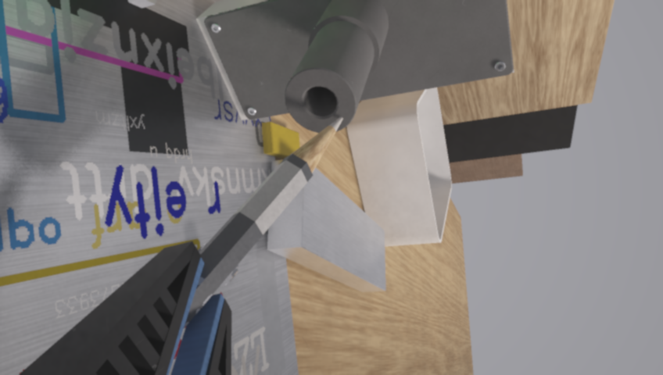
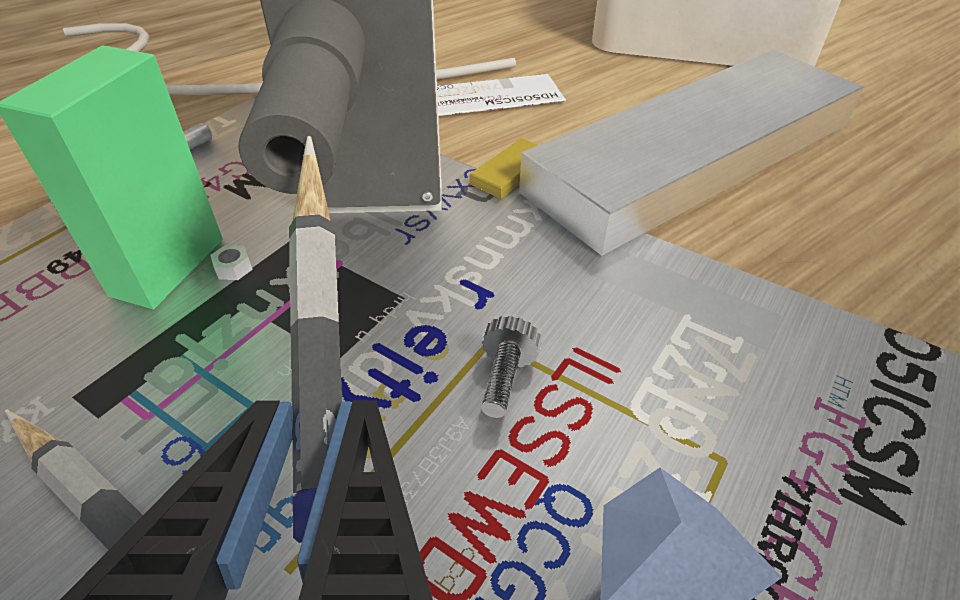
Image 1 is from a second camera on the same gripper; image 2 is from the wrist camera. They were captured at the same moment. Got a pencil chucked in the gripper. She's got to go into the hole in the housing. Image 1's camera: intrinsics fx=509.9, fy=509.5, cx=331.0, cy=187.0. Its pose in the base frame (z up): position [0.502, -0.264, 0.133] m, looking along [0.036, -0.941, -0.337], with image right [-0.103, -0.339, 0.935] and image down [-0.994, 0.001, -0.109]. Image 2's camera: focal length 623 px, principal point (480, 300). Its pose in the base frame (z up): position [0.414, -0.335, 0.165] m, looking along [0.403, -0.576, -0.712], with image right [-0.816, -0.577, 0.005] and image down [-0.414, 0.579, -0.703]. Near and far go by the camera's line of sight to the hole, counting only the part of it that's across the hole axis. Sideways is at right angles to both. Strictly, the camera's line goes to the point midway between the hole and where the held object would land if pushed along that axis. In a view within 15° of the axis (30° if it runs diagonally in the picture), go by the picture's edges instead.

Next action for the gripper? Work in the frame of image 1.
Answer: Tilt the pencil's tail end 15.6 deg right and 18.3 deg toward the camera, pivoting on its leading end. Shift the pencil 9 mm left and 2 mm toward the camera. Then push it straight in.
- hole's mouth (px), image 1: (319, 102)
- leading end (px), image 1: (341, 118)
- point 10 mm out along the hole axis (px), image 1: (313, 117)
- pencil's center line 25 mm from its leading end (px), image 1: (299, 166)
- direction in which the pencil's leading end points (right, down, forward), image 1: [0.53, -0.67, 0.52]
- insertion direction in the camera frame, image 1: [0.20, -0.61, 0.76]
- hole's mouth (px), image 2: (287, 156)
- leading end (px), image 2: (309, 137)
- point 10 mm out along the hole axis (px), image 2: (280, 178)
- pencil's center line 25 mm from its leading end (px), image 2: (311, 223)
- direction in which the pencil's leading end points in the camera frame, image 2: [-0.12, -0.93, 0.36]
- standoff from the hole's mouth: 0 mm
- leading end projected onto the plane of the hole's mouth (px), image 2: (309, 136)
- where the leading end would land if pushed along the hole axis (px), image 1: (341, 117)
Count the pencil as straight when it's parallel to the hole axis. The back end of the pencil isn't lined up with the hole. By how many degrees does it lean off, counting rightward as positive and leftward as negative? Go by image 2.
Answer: +13.9°
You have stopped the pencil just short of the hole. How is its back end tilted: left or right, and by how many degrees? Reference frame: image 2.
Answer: Right, 13.9°
